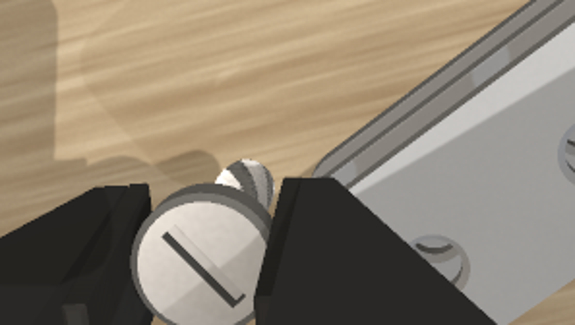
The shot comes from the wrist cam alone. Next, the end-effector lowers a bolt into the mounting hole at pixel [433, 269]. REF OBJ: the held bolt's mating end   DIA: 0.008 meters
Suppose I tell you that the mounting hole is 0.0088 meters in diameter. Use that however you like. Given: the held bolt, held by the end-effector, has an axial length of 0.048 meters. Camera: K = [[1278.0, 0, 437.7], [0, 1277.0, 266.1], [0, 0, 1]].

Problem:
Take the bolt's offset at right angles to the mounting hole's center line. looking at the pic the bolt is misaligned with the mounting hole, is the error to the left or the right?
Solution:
to the left
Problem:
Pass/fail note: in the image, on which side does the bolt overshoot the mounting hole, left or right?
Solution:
Left
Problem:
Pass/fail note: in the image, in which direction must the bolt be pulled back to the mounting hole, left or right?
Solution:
Right
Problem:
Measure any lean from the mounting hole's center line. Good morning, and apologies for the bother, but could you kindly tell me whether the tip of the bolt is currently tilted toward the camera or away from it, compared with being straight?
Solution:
Away
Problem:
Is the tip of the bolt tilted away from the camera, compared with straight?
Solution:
Yes
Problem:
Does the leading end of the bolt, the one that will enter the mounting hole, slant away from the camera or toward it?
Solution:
away
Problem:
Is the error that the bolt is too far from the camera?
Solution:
No
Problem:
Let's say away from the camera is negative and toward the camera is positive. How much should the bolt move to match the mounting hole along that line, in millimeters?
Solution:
-9 mm
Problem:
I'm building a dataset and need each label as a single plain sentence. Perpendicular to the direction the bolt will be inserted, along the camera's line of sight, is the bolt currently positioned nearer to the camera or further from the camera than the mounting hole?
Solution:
It is positioned nearer to the camera.
